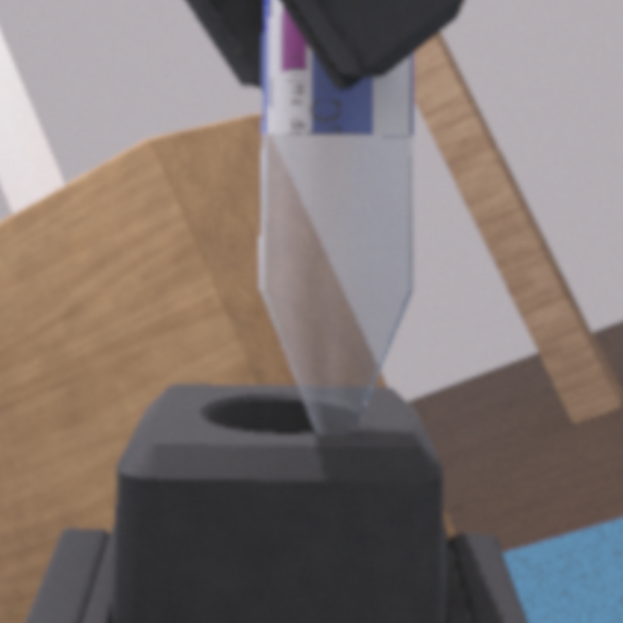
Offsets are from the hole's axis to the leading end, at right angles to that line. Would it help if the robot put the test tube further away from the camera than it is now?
Yes

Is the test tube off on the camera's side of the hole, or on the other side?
the camera's side

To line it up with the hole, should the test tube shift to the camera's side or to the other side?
the other side

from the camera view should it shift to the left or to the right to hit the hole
to the left

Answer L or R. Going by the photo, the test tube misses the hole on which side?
R

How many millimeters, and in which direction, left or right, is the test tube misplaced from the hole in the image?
5 mm, right
